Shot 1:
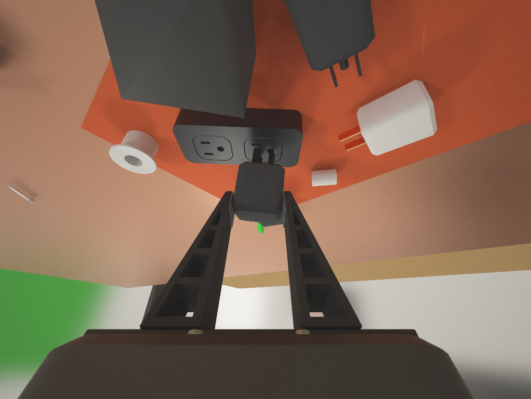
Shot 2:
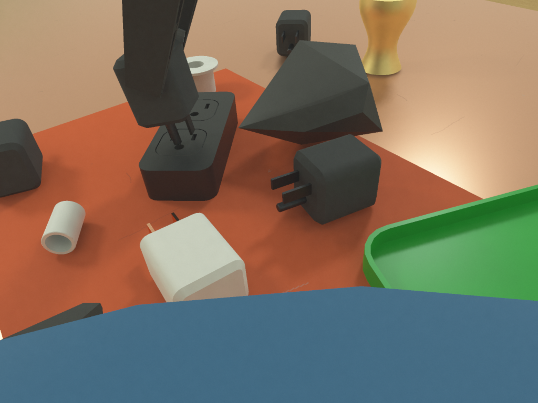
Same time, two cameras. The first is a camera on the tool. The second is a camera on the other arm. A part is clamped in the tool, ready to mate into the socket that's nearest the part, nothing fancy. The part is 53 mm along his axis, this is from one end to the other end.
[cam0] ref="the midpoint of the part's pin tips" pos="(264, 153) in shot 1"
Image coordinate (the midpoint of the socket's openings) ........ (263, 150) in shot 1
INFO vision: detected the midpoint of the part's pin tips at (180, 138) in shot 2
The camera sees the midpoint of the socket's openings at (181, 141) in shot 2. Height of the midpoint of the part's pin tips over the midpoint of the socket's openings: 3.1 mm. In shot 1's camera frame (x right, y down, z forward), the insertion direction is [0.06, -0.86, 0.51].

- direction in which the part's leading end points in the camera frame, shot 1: [0.11, -0.93, 0.36]
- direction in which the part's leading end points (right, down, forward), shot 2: [0.22, 0.79, 0.58]
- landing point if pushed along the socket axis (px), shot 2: (181, 143)
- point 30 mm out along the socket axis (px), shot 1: (260, 181)
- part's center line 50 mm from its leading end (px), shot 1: (257, 213)
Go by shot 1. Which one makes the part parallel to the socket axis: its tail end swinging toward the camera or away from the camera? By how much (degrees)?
toward, 10 deg
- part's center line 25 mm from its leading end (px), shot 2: (165, 99)
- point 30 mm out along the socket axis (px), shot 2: (171, 95)
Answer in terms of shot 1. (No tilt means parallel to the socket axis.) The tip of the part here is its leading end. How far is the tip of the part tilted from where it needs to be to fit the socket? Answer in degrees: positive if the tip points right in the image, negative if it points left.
+2°
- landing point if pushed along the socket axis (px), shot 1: (265, 150)
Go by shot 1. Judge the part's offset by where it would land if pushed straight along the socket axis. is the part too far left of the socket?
no
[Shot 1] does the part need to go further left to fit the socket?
yes
